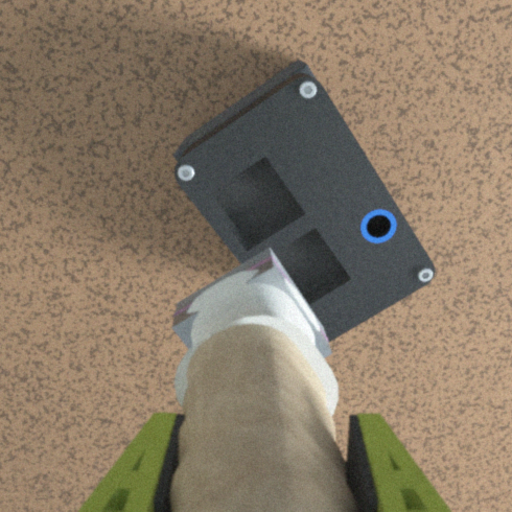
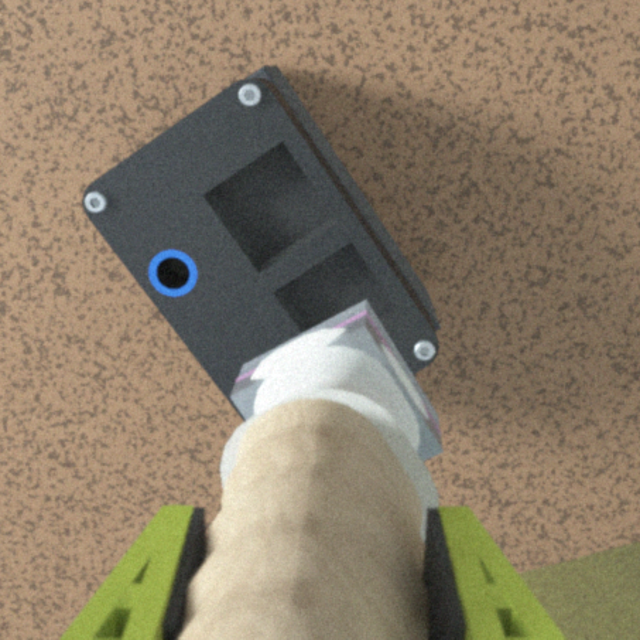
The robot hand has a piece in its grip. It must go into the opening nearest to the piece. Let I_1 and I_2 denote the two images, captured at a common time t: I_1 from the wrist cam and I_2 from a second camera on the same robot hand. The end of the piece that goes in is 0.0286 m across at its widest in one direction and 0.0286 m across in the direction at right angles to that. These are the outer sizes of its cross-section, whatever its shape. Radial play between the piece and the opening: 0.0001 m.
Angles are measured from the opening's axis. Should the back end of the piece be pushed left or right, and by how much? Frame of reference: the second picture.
Right, 3°
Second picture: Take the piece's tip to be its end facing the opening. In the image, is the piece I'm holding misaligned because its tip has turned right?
Yes
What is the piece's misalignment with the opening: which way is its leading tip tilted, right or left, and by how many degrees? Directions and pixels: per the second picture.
Right, 3 degrees
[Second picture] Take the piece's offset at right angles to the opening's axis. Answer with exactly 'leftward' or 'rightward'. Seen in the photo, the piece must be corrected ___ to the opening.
leftward
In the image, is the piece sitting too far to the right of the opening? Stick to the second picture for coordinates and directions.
Yes
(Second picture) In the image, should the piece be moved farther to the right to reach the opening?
No
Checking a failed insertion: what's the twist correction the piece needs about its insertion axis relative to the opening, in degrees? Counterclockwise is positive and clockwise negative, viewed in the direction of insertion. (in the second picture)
3°
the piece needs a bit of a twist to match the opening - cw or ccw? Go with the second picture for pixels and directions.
ccw
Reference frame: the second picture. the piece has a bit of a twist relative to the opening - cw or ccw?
cw
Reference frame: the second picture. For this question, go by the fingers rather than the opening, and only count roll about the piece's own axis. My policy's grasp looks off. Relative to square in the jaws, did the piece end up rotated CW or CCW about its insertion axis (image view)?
CCW
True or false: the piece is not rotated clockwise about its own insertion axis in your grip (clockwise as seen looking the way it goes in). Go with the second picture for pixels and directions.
True
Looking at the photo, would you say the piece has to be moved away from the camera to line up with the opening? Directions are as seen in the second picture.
Yes
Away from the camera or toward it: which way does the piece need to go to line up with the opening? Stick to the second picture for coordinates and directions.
away
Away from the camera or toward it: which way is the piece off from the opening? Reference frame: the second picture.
toward
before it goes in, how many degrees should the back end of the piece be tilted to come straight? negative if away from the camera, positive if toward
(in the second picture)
+2°
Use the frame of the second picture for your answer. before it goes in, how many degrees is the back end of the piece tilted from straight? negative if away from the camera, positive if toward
-2°
